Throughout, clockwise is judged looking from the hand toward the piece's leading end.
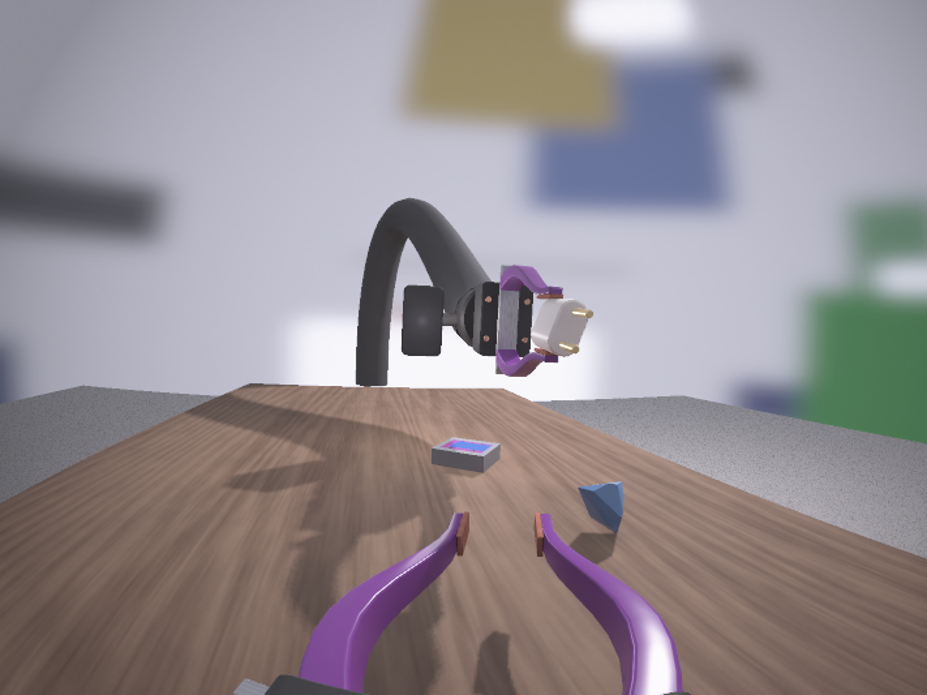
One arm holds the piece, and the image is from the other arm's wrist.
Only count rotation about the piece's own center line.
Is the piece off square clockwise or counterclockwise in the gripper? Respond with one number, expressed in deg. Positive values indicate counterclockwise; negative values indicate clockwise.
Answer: 18.7
